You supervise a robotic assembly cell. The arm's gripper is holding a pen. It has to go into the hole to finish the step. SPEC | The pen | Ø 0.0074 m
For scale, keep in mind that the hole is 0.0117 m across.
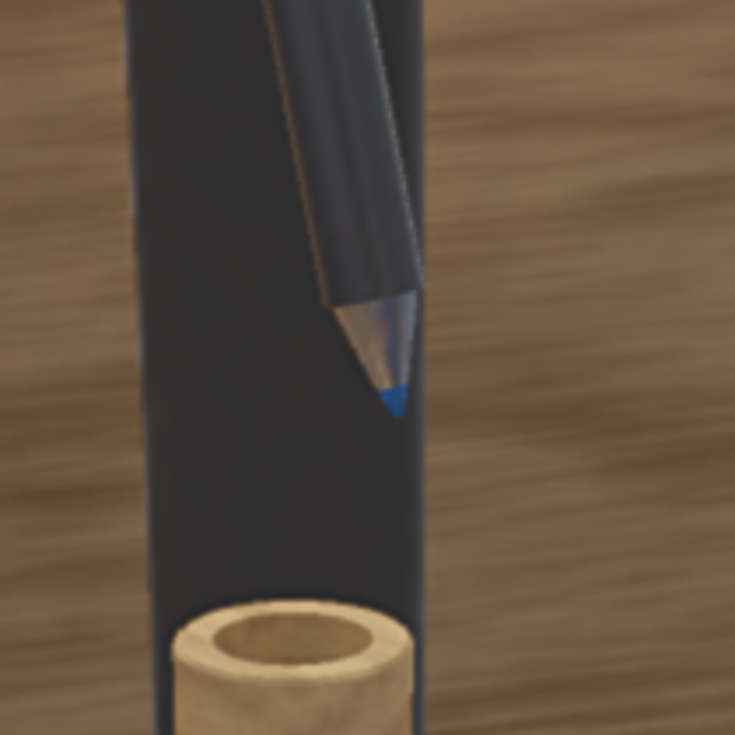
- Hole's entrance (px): x=292, y=638
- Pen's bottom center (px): x=398, y=415
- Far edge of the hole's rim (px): x=293, y=612
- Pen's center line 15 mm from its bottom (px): x=359, y=218
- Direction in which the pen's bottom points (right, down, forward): [0.22, 0.96, 0.16]
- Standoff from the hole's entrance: 13.0 mm
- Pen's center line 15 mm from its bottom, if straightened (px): x=399, y=217
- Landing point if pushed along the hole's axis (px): x=396, y=581
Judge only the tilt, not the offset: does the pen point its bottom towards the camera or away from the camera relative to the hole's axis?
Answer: Towards
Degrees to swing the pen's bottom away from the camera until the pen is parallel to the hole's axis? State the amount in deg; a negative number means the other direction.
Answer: 9
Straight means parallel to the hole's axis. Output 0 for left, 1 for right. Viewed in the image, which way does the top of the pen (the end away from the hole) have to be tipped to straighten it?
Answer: 1
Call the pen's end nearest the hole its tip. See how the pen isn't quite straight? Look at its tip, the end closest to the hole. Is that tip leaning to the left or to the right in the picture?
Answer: Right
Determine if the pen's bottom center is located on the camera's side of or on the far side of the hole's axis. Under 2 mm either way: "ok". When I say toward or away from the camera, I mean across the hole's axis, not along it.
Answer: Far side
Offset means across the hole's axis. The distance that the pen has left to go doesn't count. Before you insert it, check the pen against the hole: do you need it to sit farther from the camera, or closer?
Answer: Closer
